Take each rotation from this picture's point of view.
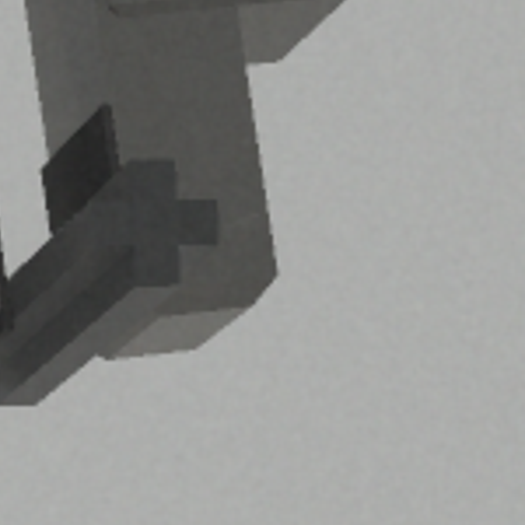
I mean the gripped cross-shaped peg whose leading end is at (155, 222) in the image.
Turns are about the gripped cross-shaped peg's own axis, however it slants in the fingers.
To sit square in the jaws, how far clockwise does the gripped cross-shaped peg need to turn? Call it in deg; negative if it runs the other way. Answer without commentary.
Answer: -6.2

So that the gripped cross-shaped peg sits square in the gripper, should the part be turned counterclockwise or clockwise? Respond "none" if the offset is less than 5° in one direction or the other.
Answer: Counterclockwise
